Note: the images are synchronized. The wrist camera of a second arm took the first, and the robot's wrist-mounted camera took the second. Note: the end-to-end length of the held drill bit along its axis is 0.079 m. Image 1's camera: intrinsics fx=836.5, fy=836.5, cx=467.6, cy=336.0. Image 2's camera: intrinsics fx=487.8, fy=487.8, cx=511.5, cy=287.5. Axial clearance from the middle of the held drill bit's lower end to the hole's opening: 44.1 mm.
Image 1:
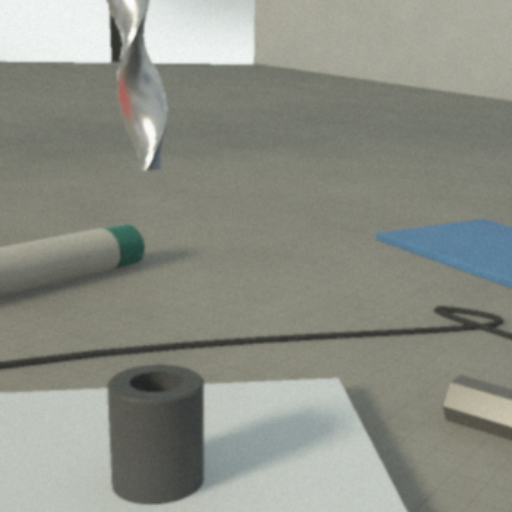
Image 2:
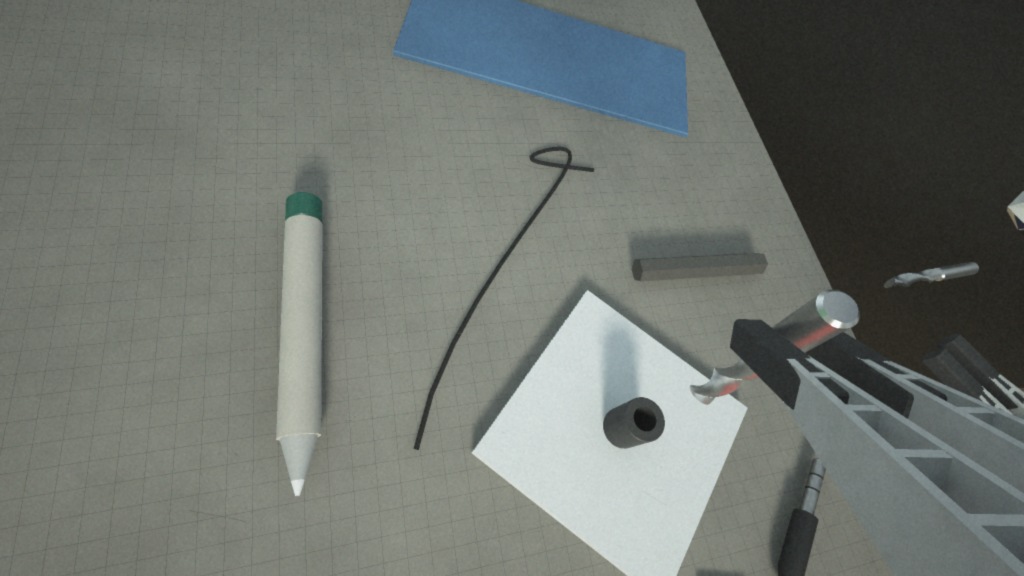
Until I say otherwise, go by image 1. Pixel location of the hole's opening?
(156, 381)
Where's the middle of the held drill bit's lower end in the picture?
(151, 169)
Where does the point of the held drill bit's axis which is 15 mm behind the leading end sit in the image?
(140, 88)
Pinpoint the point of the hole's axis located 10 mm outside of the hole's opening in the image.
(155, 337)
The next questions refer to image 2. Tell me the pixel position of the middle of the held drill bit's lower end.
(699, 394)
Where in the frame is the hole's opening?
(645, 419)
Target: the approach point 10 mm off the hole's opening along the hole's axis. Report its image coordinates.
(656, 414)
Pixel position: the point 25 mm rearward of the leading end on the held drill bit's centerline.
(729, 375)
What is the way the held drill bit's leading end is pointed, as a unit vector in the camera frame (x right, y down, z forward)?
[-0.02, 0.43, 0.90]
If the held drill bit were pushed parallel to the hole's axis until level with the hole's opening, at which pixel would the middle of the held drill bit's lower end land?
(642, 416)
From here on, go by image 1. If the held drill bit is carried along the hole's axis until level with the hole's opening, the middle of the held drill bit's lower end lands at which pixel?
(156, 378)
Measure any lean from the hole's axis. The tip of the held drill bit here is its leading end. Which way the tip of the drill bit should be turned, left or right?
It should be turned to the left.
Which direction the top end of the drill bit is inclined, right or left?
It is inclined to the left.
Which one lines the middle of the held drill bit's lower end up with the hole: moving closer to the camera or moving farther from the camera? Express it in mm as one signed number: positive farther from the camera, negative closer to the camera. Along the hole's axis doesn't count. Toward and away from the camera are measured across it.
-1.4
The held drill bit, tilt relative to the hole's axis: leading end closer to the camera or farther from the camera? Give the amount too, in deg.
10° closer
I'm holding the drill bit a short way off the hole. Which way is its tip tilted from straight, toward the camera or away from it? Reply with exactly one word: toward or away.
toward
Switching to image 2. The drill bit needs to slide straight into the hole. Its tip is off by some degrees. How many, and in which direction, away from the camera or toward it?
11 degrees, away from the camera.
